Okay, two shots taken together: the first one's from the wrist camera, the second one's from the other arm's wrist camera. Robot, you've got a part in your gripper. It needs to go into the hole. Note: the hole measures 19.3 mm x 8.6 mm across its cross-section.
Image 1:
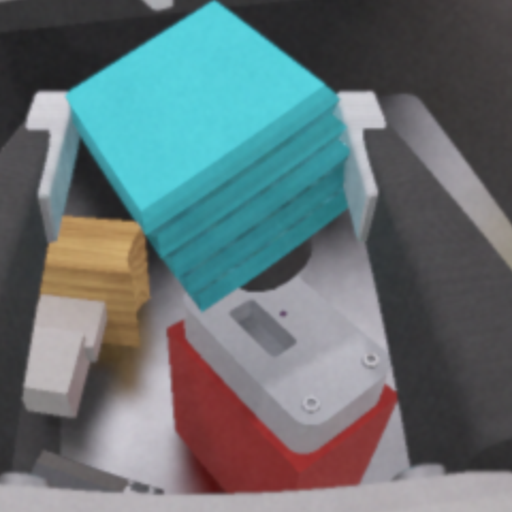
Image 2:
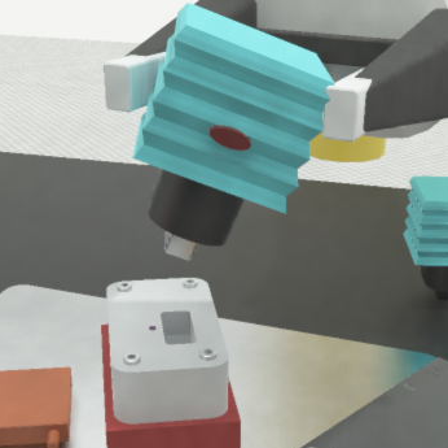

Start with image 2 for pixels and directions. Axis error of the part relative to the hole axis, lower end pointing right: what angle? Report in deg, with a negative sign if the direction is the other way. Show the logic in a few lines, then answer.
Lower end at [177, 243]
50 mm back along its center line: [248, 62]
If it were straight, that would be at [174, 49]
The difference has a component of 73.7 px right
At about 4.18 px/mm, that's 73.7 / 4.18 = 17.6 mm
Its rear end leans asin(17.6 / 50) = 21° that way, so its lower end points left
Answer: -21
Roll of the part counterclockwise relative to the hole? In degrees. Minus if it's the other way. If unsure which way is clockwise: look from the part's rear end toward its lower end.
-7
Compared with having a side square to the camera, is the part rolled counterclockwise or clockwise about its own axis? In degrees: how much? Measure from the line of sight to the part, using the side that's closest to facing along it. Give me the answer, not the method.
7° counterclockwise
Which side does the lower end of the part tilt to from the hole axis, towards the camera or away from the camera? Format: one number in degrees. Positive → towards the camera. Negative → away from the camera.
+1
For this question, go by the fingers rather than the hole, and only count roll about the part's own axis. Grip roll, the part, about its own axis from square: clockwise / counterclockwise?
Counterclockwise
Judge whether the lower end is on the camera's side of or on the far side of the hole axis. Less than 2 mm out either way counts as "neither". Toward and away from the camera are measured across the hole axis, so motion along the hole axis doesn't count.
Camera's side
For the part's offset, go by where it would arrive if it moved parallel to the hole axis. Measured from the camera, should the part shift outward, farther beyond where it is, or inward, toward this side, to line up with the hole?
Outward
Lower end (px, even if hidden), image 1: [260, 251]
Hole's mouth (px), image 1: [262, 327]
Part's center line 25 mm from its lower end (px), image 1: [231, 191]
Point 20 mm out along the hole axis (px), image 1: [267, 278]
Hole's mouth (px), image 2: [178, 327]
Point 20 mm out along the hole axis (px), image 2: [176, 262]
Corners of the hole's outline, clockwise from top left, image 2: [160, 312], [189, 310], [197, 343], [165, 345]
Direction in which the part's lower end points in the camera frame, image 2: [-0.36, 0.84, 0.41]
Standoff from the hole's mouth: 26.7 mm
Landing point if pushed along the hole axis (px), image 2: [179, 332]
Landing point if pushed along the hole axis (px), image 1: [254, 319]
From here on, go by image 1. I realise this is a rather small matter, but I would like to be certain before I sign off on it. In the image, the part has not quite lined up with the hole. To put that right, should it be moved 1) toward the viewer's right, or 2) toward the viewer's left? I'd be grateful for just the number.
1
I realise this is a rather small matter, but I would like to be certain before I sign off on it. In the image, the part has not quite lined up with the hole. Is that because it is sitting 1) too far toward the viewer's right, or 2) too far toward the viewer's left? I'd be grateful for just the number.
2
